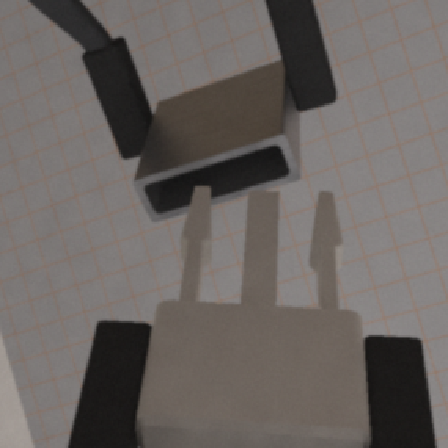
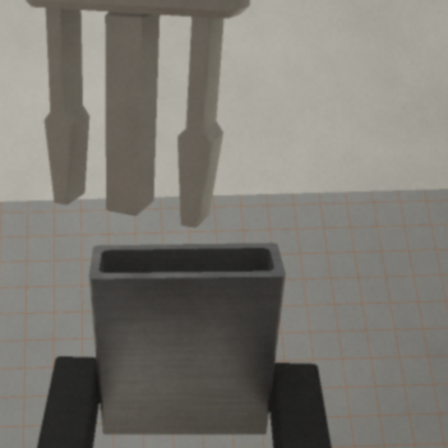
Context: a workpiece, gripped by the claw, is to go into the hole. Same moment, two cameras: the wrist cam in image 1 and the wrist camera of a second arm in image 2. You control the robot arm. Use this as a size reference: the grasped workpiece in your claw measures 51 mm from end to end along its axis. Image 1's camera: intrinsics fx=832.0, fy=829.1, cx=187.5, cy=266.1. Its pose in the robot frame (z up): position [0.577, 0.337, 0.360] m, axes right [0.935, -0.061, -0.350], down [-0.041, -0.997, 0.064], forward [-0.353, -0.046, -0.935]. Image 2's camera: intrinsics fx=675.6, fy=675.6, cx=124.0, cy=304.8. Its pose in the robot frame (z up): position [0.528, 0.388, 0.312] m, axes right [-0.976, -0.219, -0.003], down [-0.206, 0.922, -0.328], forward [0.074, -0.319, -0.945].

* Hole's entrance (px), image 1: [215, 180]
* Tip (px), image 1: [263, 203]
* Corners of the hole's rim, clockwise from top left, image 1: [141, 186], [279, 143], [291, 175], [156, 215]
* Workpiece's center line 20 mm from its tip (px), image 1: [259, 283]
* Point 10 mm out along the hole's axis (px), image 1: [211, 209]
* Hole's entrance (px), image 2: [185, 260]
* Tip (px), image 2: [130, 207]
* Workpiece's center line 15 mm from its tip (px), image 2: [131, 109]
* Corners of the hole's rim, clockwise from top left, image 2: [101, 249], [269, 247], [275, 271], [98, 273]
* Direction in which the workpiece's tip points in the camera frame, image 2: [-0.01, 0.87, 0.49]
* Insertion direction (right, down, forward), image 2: [0.04, 0.81, 0.59]
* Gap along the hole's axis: 7.9 mm
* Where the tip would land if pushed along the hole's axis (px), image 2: [132, 251]
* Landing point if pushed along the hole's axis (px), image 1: [264, 180]

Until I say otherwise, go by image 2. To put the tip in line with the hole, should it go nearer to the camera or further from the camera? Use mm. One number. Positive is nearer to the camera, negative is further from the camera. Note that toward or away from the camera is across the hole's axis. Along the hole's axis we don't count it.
2.9

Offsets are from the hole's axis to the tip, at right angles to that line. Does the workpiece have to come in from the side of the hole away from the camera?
Yes

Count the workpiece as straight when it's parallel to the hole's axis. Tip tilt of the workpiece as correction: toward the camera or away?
As correction, the tip should be tilted 7° away from the camera.

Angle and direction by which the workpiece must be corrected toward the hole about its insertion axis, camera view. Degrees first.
22° counterclockwise

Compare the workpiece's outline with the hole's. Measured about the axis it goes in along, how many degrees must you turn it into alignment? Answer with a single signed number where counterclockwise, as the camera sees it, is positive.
+22 degrees

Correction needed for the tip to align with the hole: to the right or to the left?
Right

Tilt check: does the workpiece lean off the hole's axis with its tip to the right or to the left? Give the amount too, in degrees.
Left, 3°

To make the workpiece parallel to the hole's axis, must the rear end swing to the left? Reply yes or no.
Yes
